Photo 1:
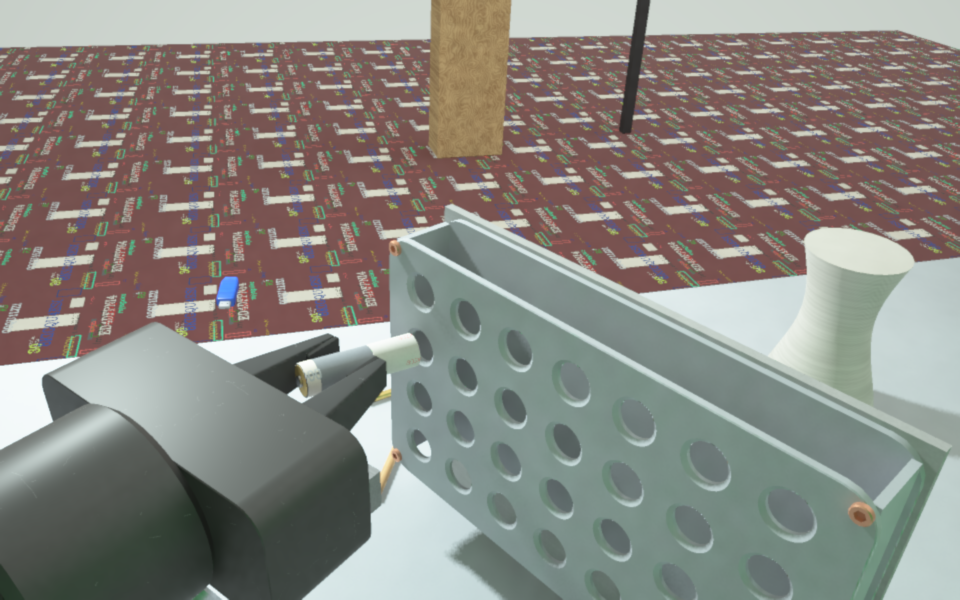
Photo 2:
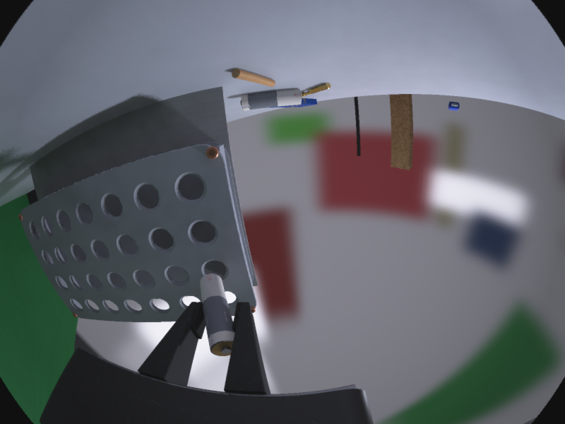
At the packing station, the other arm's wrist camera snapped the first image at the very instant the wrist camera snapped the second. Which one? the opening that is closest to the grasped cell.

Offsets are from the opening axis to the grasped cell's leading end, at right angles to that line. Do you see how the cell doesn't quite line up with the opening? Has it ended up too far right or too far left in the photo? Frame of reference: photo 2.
It's ended up too far left.
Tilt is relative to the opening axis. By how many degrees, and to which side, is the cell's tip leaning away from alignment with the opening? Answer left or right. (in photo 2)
11 degrees, left
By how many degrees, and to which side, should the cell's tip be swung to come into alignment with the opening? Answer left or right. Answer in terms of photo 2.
11 degrees, right
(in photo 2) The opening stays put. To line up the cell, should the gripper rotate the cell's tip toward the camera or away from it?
Rotate the tip 3° toward the camera.
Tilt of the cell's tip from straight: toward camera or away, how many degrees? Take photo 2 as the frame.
Away, 3°
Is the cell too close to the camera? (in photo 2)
No.
